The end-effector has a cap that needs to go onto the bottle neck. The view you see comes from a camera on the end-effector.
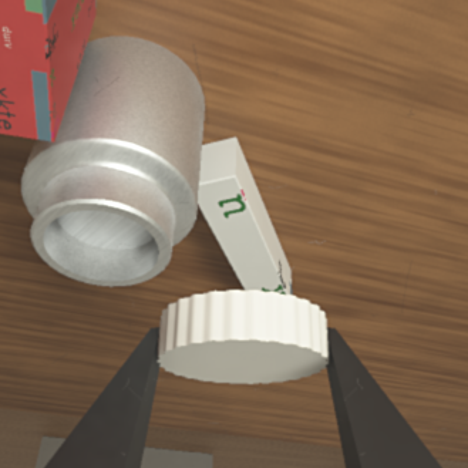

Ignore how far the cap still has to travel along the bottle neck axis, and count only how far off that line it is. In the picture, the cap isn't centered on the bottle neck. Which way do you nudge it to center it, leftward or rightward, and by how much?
Leftward, 45 mm

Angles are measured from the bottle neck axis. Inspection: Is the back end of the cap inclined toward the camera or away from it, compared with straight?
The back end is inclined 12° away from the camera.

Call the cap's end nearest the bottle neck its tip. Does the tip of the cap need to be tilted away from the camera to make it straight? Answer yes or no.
yes

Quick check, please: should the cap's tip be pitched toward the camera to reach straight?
No
